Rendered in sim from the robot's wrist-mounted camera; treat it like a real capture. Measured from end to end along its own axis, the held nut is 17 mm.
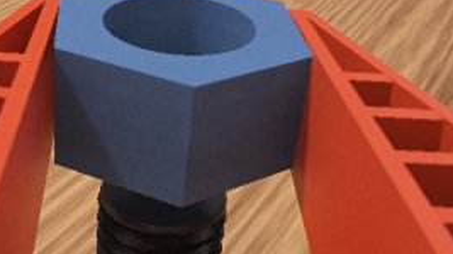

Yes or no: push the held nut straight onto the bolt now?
Yes. It's lined up and straight, so push it straight on.
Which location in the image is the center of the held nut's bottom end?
(170,131)
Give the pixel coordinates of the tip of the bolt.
(164,189)
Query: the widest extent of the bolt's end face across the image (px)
120 px
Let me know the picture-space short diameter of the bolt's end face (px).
69 px
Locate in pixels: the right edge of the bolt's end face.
(223,194)
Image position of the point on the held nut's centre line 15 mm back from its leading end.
(178,36)
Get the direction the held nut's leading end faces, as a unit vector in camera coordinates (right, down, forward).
[-0.08, 0.87, 0.49]
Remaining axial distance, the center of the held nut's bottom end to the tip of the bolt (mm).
10.1 mm
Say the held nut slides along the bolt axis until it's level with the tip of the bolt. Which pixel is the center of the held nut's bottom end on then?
(165,189)
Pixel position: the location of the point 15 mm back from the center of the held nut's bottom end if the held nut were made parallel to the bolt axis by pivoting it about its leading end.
(178,36)
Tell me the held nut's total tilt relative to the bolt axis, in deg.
0 deg
